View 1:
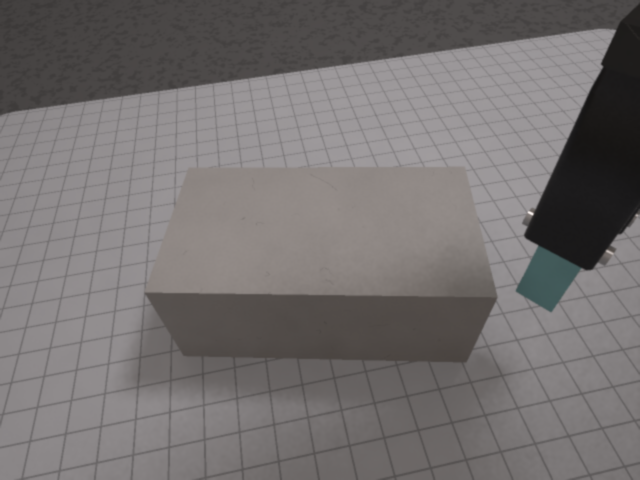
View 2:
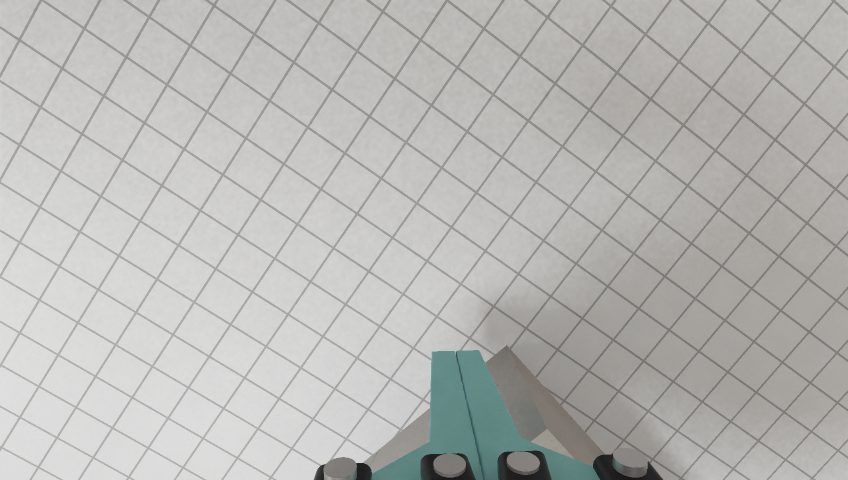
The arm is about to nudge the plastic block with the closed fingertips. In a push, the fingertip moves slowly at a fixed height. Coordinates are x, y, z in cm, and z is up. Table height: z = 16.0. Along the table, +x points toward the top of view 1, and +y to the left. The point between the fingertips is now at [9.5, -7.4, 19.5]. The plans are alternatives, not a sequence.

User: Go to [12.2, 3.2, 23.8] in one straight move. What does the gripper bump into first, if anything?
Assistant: The plastic block

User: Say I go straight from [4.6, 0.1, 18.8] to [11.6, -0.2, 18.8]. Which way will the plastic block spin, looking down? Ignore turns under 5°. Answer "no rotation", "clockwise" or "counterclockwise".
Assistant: no rotation

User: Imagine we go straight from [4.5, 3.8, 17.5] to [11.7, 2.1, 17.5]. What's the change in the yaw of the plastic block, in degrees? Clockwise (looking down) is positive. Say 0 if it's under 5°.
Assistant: 26
